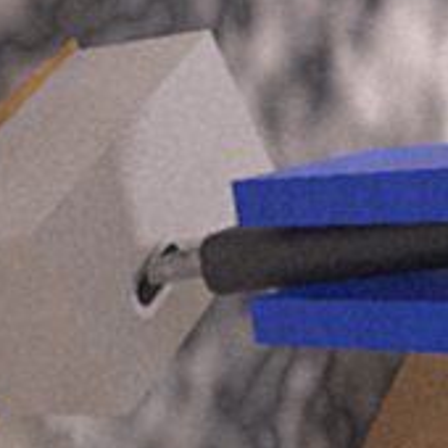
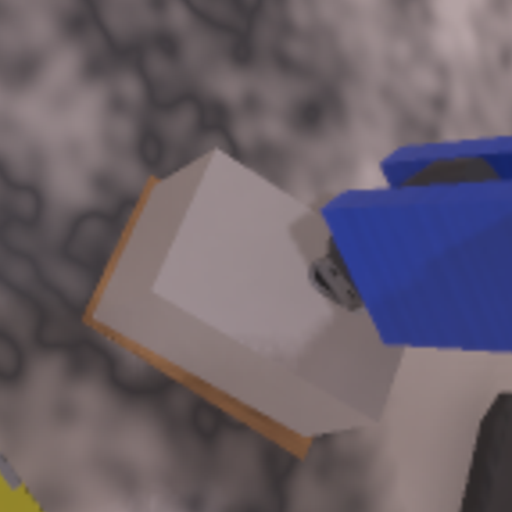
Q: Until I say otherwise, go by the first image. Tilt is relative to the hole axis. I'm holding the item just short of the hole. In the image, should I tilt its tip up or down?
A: Up
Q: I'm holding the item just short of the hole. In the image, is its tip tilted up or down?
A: Down
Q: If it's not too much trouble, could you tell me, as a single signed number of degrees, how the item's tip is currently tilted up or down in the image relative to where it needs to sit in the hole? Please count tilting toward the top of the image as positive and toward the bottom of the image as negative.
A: -4°
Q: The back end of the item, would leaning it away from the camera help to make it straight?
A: No
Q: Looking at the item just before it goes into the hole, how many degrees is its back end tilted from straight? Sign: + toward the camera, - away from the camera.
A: -7°
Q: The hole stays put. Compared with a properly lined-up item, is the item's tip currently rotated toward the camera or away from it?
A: The tip is rotated 7° toward the camera.
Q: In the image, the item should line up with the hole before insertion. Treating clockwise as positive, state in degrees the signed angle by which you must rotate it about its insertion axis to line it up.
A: -27°
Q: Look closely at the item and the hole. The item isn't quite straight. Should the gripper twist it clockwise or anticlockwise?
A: anticlockwise
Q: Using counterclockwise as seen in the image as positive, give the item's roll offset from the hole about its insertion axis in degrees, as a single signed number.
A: -27
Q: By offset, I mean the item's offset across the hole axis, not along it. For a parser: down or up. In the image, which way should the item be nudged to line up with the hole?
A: down
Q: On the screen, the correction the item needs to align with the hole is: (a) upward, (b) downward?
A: (b) downward
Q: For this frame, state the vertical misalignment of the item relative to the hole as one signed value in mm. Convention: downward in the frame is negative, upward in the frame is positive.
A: +0.7 mm
